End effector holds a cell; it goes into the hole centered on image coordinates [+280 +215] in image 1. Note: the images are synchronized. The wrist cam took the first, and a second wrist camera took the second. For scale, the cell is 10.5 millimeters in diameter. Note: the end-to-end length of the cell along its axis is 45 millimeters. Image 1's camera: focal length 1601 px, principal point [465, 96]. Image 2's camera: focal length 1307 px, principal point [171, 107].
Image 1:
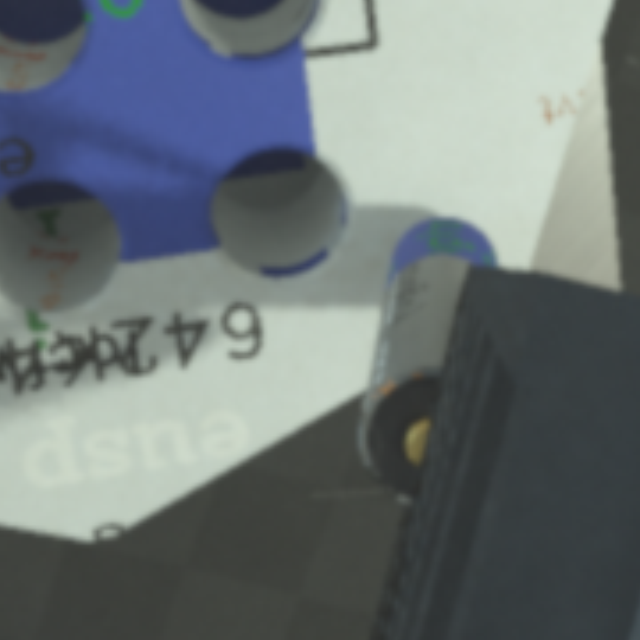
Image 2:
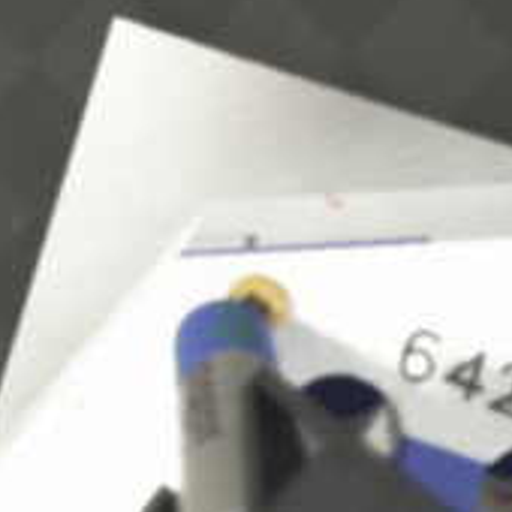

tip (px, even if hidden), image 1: [444, 268]
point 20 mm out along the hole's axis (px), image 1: [295, 280]
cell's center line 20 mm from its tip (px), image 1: [440, 332]
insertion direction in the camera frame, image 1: [-0.18, -0.20, 0.96]
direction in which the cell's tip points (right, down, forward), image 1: [0.00, -0.17, 0.99]
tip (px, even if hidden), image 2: [222, 344]
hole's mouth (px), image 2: [339, 435]
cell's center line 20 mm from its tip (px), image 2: [235, 429]
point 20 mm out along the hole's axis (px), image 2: [339, 509]
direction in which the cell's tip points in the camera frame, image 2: [-0.02, -0.20, 0.98]
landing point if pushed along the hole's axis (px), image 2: [225, 334]
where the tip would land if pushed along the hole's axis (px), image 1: [437, 255]

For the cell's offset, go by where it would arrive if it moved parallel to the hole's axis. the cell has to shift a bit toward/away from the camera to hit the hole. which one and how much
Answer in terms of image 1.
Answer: toward, 9.8 mm

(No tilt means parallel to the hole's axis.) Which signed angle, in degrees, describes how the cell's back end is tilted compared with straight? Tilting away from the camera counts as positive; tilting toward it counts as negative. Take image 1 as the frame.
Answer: -6°

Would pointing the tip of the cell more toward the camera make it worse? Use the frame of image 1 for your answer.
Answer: No

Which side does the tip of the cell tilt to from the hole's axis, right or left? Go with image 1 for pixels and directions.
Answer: right

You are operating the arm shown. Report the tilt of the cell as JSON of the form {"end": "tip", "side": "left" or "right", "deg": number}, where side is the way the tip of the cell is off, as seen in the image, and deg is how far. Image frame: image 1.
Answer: {"end": "tip", "side": "right", "deg": 9}
